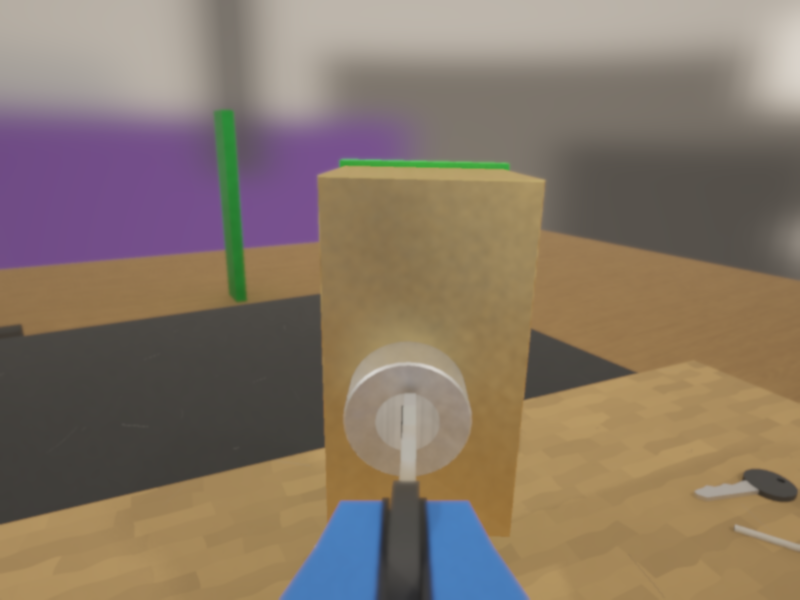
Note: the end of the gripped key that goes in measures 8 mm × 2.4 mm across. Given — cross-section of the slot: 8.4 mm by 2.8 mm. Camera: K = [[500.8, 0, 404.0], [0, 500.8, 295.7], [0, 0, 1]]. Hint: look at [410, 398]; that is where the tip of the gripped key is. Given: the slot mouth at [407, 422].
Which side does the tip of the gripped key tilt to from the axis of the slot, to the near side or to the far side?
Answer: near side

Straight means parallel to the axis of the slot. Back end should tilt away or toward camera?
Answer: toward

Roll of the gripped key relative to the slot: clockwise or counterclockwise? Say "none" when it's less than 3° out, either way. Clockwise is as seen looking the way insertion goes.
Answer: none

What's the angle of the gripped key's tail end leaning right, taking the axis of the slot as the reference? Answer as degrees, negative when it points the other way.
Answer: -1.1

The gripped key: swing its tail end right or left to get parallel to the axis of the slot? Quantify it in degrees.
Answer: right, 1.1°

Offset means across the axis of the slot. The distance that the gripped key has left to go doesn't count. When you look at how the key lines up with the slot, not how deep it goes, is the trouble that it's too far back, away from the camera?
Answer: No

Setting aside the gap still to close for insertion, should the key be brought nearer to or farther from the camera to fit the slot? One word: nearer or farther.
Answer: farther

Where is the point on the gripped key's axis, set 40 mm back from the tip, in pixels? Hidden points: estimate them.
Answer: [406, 549]

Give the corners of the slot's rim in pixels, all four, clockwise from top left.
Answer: [401, 405], [414, 405], [413, 439], [400, 439]

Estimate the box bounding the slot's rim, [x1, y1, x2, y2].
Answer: [400, 405, 414, 439]

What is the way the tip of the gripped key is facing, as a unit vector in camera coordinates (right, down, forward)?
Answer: [0.03, -0.32, 0.95]

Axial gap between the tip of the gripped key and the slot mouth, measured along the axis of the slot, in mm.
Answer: 1.9 mm

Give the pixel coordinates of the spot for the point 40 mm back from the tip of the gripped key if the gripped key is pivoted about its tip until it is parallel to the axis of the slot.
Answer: [411, 542]

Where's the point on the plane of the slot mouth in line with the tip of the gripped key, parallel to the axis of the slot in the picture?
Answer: [410, 394]
